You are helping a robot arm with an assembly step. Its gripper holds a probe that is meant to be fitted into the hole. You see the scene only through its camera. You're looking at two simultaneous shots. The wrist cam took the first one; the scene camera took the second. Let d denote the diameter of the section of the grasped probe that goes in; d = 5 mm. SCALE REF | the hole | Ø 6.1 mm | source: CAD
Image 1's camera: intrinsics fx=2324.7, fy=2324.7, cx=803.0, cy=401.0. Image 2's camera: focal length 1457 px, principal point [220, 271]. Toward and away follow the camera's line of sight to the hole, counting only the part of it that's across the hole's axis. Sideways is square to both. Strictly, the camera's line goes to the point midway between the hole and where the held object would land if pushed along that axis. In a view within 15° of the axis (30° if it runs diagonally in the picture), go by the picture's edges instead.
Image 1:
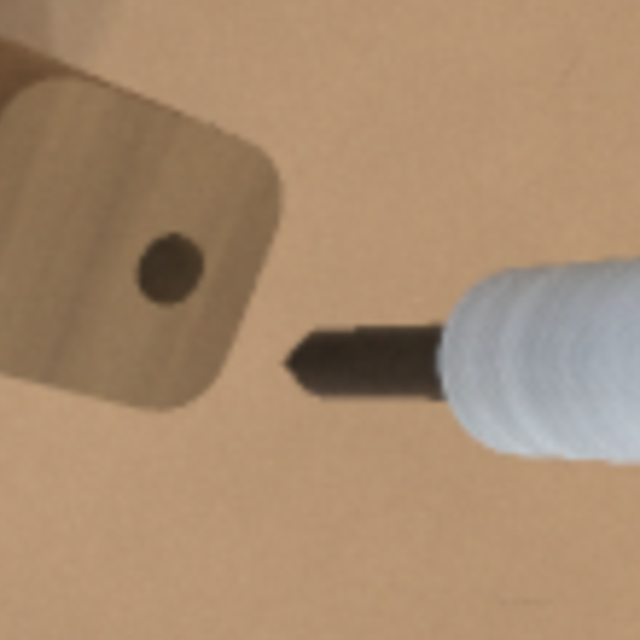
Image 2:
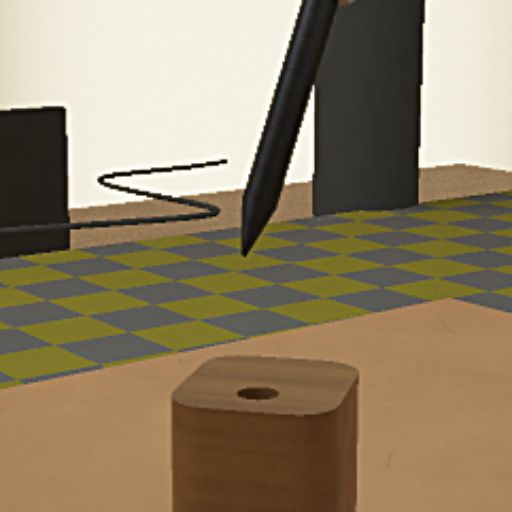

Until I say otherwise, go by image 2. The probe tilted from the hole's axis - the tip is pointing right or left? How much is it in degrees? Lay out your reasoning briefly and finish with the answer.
Tip at [243, 256]
30 mm back along its center line: [306, 48]
If it were straight, that would be at [243, 36]
The difference has a component of 63.6 px right
At about 7.36 px/mm, that's 63.6 / 7.36 = 8.6 mm
Its rear end leans asin(8.6 / 30) = 17° that way, so its tip points left
=> 17° left

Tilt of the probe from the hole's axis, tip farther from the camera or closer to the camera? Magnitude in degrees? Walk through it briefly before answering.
If it were straight, the probe would be seen about 78° from end-on
It's seen about 91° from end-on
Its rear end leans 91 - 78 = 13° farther from the camera, so its tip points closer to the camera
=> 13° closer

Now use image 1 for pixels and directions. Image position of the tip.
[286, 363]

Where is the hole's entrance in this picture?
[170, 269]

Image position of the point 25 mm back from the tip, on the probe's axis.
[426, 362]

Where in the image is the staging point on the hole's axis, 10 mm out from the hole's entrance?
[235, 303]

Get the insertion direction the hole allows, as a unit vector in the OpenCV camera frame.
[-0.69, -0.30, 0.66]

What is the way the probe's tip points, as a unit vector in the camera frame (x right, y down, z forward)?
[-0.56, -0.01, 0.83]

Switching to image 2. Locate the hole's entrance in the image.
[257, 393]

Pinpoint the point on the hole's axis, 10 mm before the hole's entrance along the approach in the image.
[258, 324]

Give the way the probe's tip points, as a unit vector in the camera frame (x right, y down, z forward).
[-0.29, 0.96, 0.00]

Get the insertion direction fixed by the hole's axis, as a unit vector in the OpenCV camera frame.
[0.00, 0.98, 0.21]

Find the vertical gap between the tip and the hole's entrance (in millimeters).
19.5

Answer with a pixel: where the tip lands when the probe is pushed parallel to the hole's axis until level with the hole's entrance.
[243, 391]

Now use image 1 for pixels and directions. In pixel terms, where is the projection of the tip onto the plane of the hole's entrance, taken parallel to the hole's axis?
[156, 293]
